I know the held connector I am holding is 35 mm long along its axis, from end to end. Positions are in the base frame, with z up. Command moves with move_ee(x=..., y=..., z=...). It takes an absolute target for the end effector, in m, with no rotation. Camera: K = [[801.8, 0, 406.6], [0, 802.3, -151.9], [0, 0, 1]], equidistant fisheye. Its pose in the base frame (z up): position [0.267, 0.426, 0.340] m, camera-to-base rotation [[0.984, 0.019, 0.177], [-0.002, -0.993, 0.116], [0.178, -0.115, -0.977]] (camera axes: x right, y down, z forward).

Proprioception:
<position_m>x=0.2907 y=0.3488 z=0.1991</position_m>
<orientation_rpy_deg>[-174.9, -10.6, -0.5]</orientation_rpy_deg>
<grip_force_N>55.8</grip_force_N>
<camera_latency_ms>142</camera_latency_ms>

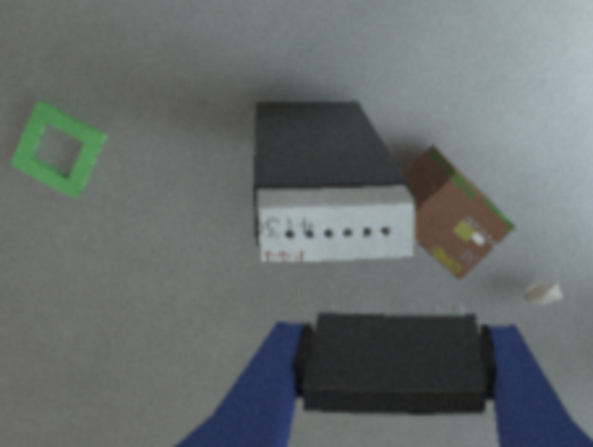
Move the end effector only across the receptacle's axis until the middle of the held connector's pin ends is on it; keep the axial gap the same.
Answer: move_ee(x=0.2827, y=0.3488, z=0.1991)
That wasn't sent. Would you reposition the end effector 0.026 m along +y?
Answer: move_ee(x=0.2907, y=0.3748, z=0.1991)
